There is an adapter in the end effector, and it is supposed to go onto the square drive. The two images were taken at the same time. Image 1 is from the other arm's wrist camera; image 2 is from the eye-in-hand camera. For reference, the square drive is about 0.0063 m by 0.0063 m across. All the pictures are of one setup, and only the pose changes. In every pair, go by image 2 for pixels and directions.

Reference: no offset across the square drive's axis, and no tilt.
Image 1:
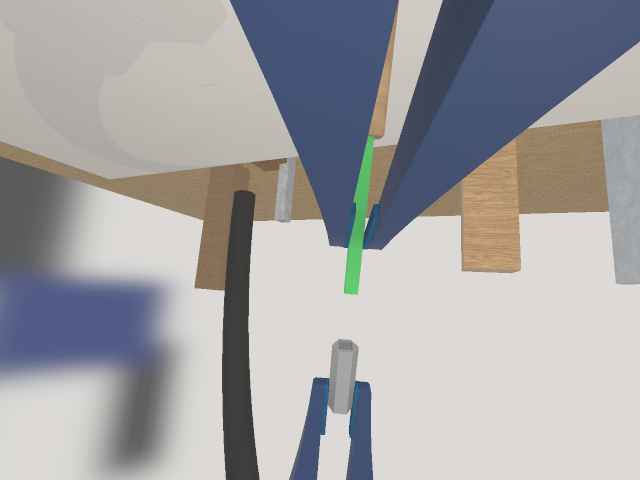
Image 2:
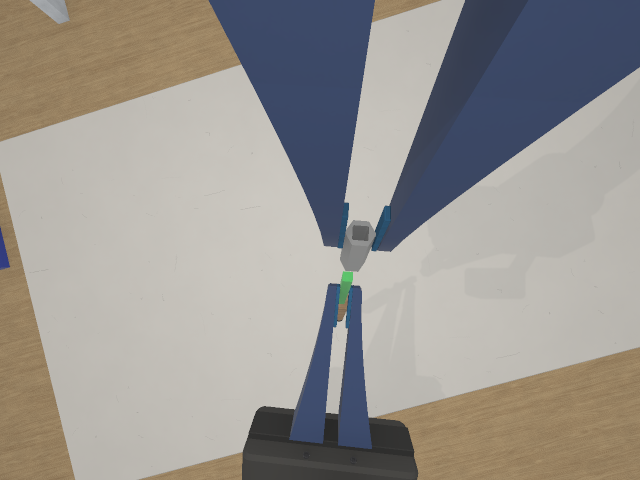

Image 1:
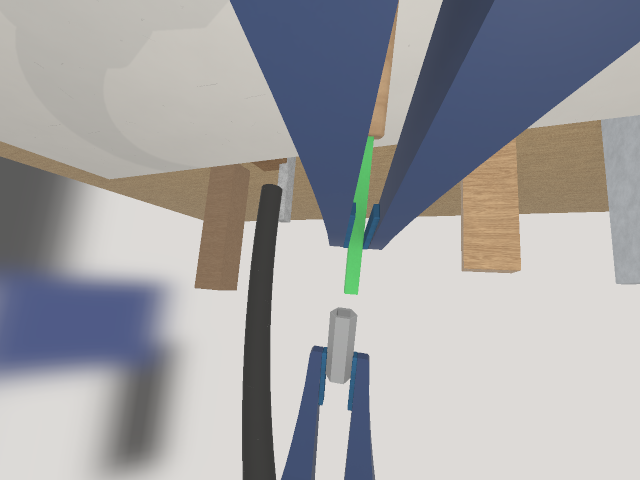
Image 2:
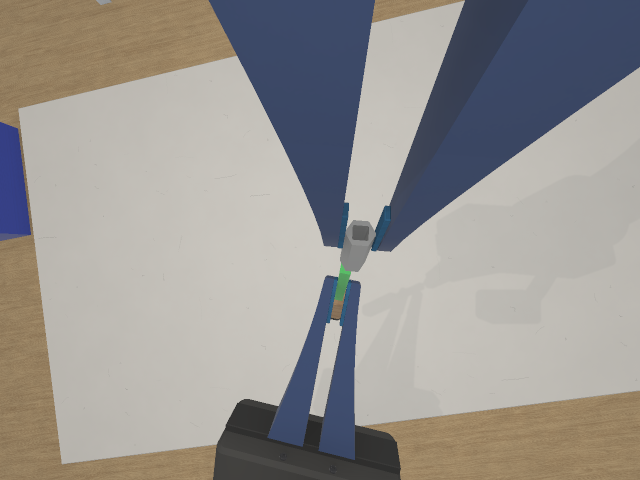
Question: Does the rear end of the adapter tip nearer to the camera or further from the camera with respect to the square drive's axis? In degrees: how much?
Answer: 0°
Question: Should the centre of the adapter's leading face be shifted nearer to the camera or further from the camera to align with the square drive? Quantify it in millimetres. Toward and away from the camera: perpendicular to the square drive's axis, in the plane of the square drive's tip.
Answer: Nearer, 1 mm
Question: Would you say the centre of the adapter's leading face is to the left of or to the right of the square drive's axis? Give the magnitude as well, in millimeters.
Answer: Right, 2 mm
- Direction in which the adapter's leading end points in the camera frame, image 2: [0.00, 0.40, 0.92]

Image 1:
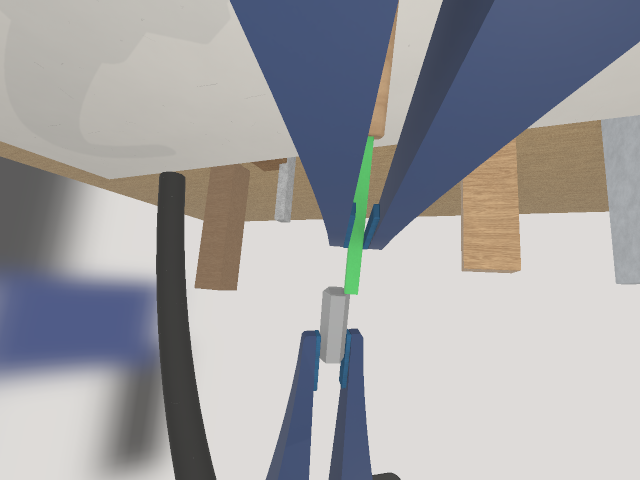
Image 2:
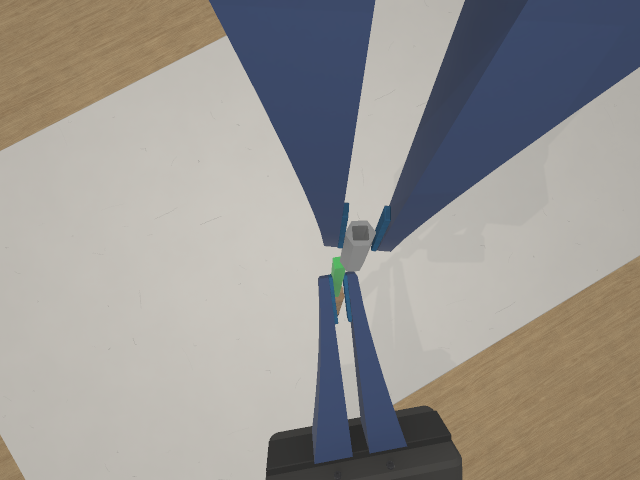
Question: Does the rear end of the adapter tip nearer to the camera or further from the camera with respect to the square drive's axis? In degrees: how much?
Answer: 0°
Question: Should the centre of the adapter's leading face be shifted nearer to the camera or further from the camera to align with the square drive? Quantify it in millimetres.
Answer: Nearer, 2 mm
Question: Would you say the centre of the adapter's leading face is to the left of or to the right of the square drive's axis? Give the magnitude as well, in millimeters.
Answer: Right, 6 mm
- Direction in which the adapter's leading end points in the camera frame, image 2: [0.00, 0.40, 0.92]
